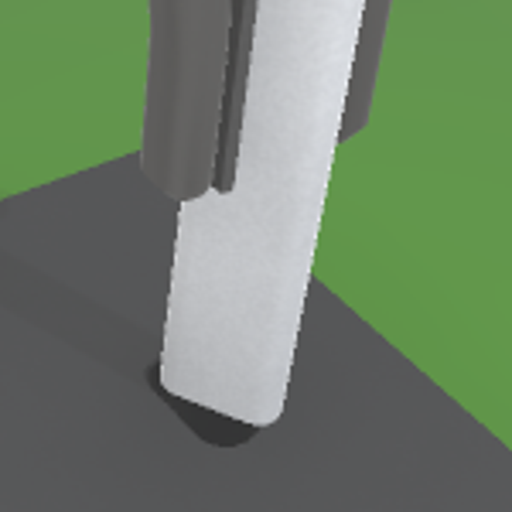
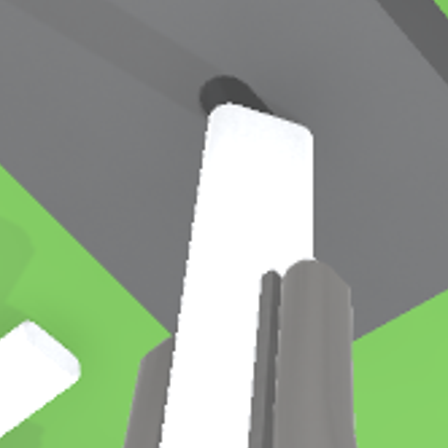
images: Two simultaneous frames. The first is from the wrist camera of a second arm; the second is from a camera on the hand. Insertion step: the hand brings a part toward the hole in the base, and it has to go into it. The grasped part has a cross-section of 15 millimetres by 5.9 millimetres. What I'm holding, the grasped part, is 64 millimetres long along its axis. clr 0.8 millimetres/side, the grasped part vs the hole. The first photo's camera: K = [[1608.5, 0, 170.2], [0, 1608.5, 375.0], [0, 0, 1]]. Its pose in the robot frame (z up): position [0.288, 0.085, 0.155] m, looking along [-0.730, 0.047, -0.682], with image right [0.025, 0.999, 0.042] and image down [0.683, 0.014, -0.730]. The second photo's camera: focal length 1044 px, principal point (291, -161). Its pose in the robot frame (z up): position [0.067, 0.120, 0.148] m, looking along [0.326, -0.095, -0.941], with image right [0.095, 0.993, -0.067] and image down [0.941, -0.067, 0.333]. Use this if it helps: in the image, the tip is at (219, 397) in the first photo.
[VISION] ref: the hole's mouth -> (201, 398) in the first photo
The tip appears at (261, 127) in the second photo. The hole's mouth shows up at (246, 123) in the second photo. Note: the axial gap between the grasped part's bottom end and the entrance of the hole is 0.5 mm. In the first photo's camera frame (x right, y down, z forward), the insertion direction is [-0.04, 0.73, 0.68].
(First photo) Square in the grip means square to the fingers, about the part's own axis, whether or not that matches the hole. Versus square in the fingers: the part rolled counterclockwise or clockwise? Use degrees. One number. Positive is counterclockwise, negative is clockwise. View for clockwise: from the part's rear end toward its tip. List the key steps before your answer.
Across its tip, its midline runs from (168, 377) to (271, 417)
Square in the fingers, that would run from (187, 362) to (253, 433)
So it's rolled about 31° counterclockwise
=> 31
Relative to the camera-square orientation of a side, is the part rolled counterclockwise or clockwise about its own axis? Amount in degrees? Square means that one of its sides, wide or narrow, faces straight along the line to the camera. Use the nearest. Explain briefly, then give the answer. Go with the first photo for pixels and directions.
Across its tip, its midline runs from (168, 377) to (271, 417)
Square to the camera, that would run from (164, 388) to (275, 406)
So it's rolled about 17° clockwise
=> clockwise, 17°
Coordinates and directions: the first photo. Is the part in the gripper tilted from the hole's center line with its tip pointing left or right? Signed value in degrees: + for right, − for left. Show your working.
Tip at (219, 397)
50 mm back along its center line: (279, 30)
If it were straight, that would be at (252, 21)
The difference has a component of 27.1 px right
At about 10.48 px/mm, that's 27.1 / 10.48 = 2.6 mm
Its rear end leans asin(2.6 / 50) = 3° that way, so its tip points left
=> -3
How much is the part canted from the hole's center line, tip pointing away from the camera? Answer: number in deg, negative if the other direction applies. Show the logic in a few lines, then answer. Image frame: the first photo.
If it were straight, the part would be seen about 46° from end-on
It's seen about 45° from end-on
Its rear end leans 46 - 45 = 1° toward the camera, so its tip points away from the camera
=> 1
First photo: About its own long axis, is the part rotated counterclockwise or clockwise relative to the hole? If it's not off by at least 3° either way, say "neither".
counterclockwise
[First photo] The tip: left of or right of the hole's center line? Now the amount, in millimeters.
right, 2.1 mm
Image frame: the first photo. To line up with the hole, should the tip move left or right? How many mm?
left, 2.1 mm
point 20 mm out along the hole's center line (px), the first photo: (211, 265)
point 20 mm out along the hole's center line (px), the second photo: (229, 219)
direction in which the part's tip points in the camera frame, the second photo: [0.02, -0.36, 0.93]
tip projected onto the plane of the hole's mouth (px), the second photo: (261, 125)
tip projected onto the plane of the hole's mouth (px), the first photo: (219, 400)
